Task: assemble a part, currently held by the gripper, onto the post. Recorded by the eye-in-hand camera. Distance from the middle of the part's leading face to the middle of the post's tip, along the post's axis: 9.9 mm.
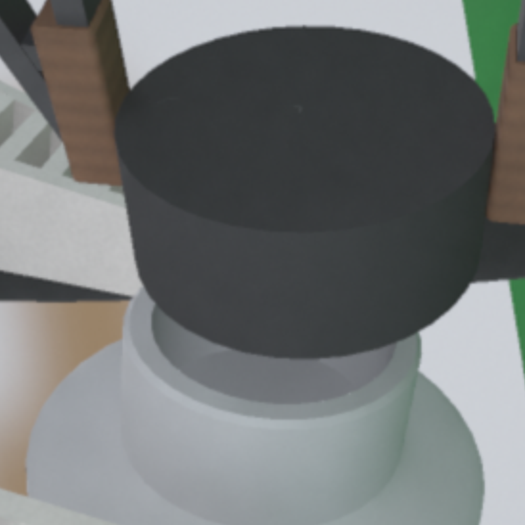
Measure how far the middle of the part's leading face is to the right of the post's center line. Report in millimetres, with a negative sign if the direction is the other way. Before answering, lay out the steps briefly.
Leading end at (307, 236), post at (275, 323)
Gap along the axis ≈ 9.9 mm
Pushed straight on, it lands at (299, 304)
Its miss has a component of 21.8 px to the right
Scale that way ≈ 8.2 px/mm
Offset = 21.8 / 8.2 = 2.7 mm
So: 2.7
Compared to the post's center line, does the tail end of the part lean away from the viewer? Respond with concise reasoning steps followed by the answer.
Leading end at (307, 236)
10 mm back along its center line: (306, 168)
If it were straight, that would be at (317, 162)
The difference has a component of 5.8 px toward the viewer
At about 4.0 px/mm, that's 5.8 / 4.0 = 1.4 mm
Its tail end leans asin(1.4 / 10) = 8° that way, so its leading end points away from the viewer
So: No
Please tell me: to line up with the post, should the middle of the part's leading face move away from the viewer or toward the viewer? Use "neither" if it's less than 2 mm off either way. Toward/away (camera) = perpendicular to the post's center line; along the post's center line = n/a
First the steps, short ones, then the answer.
Leading end at (307, 236), post at (275, 323)
Gap along the axis ≈ 9.9 mm
Pushed straight on, it lands at (299, 304)
Its miss has a component of 21.2 px away from the viewer
Scale that way ≈ 4.75 px/mm
Offset = 21.2 / 4.75 = 4.5 mm
So: Toward
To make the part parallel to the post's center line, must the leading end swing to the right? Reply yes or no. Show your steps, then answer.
Leading end at (307, 236)
10 mm back along its center line: (306, 168)
If it were straight, that would be at (317, 162)
The difference has a component of 10.2 px to the left
At about 8.84 px/mm, that's 10.2 / 8.84 = 1.2 mm
Its tail end leans asin(1.2 / 10) = 7° that way, so its leading end points to the right
So: No
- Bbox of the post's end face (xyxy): [129, 247, 416, 418]
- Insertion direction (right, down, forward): [-0.12, 0.85, 0.52]
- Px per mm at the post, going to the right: 8.3
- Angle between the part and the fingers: 9°
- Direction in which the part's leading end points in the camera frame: [0.00, 0.77, 0.64]
